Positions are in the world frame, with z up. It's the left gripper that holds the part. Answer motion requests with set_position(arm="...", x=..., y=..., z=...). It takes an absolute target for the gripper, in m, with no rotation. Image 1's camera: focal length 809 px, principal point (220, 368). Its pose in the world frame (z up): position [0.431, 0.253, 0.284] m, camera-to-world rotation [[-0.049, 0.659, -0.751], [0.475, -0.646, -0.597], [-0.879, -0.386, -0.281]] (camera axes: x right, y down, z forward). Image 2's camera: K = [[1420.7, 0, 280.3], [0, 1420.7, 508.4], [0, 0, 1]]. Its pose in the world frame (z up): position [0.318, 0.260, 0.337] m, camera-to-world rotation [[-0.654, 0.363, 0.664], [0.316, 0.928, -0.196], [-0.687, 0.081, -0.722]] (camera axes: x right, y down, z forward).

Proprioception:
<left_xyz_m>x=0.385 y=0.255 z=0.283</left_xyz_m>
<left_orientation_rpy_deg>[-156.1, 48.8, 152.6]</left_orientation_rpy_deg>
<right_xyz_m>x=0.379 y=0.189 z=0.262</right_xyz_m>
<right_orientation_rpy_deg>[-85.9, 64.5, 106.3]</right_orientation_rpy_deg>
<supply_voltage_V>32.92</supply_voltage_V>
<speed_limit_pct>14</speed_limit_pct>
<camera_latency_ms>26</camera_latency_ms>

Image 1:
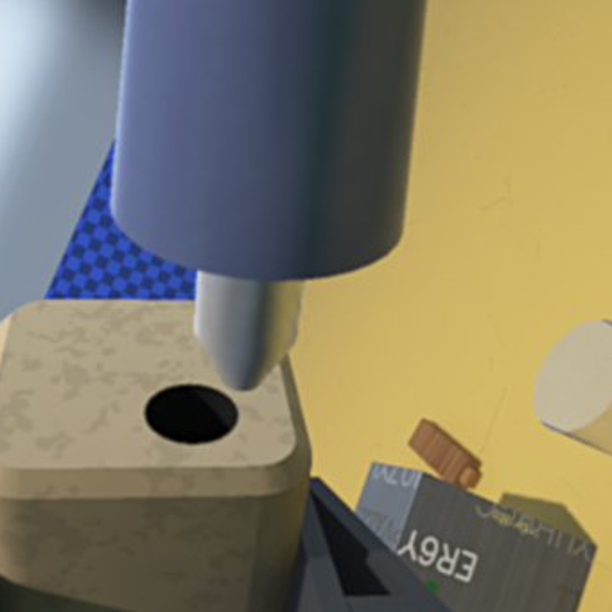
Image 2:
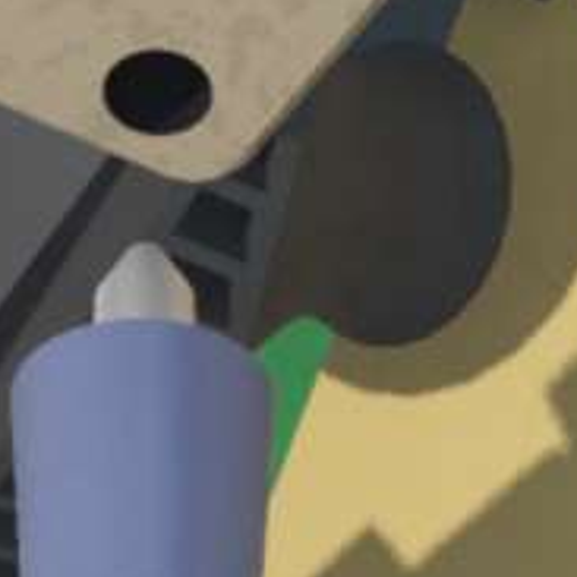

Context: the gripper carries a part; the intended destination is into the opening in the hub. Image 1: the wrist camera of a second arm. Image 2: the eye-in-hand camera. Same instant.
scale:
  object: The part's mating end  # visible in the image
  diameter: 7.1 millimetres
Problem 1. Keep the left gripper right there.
set_position(arm="left", x=0.385, y=0.255, z=0.283)
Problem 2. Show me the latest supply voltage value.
32.92 V
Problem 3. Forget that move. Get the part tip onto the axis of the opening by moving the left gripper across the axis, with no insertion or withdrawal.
set_position(arm="left", x=0.378, y=0.253, z=0.286)
